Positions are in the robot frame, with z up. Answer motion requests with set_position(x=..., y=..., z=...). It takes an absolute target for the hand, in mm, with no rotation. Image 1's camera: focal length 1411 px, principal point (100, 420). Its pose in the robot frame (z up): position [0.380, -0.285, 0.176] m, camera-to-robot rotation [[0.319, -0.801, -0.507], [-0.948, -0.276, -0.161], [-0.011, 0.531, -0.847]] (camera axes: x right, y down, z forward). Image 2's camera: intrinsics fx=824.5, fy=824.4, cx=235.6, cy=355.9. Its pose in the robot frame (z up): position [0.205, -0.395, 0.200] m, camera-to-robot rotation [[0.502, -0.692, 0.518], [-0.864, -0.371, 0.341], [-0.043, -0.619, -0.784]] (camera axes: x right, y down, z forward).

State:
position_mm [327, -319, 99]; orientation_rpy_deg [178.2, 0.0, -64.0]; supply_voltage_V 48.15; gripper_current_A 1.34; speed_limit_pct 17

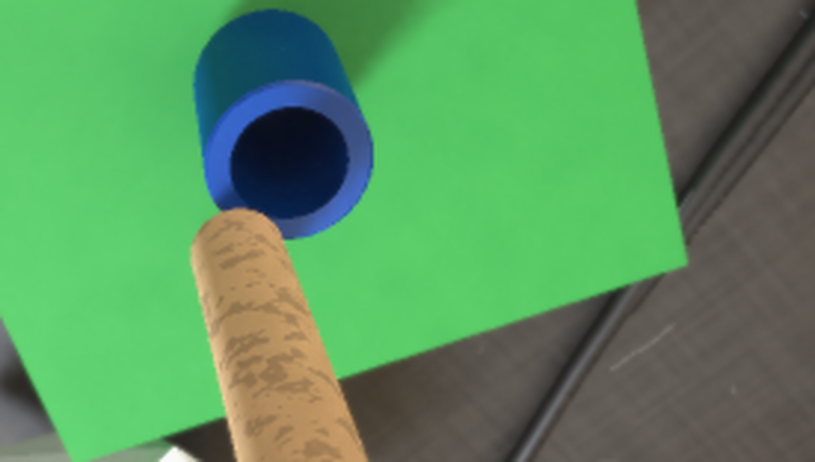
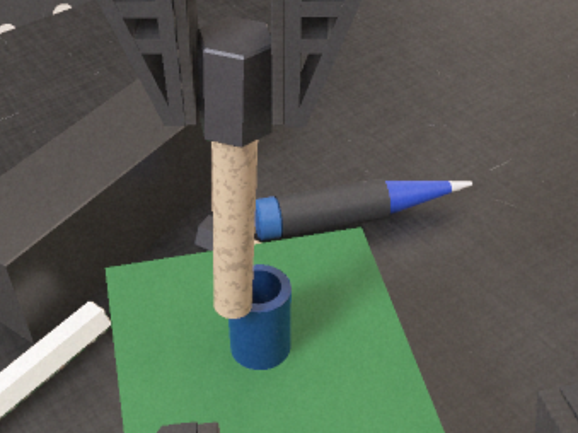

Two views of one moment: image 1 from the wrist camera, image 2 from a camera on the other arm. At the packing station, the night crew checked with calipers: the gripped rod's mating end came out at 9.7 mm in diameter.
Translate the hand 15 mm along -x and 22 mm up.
set_position(x=312, y=-319, z=121)
